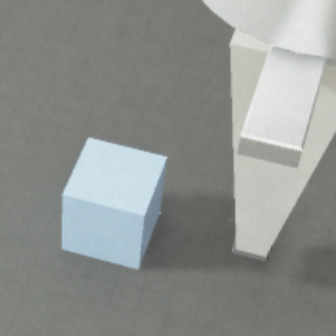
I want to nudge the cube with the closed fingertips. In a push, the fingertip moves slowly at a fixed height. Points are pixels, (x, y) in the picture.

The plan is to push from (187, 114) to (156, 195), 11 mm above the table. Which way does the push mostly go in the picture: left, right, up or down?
down

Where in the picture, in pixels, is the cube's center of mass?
(113, 203)

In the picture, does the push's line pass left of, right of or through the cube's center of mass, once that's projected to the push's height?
Right of it

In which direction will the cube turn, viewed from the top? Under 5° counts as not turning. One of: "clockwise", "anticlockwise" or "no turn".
clockwise
